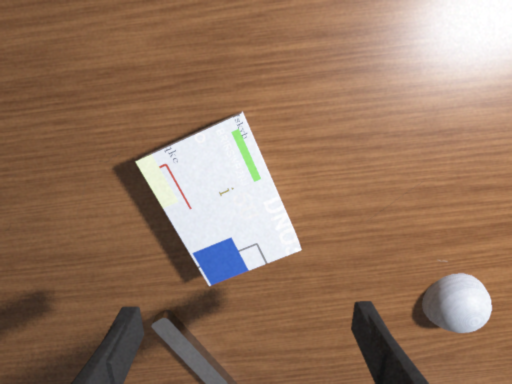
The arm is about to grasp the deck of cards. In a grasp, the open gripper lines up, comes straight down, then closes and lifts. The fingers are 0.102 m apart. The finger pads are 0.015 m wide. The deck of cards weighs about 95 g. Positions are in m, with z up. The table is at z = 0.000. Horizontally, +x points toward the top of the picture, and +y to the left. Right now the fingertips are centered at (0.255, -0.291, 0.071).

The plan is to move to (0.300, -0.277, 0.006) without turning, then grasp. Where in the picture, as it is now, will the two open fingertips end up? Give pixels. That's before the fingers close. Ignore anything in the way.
(144, 189) and (302, 187)

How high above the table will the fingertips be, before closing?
0.006 m

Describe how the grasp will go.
It's held firmly, and lifts cleanly.

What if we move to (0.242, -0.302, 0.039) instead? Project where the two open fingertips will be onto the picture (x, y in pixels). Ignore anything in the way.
(180, 299) and (348, 295)
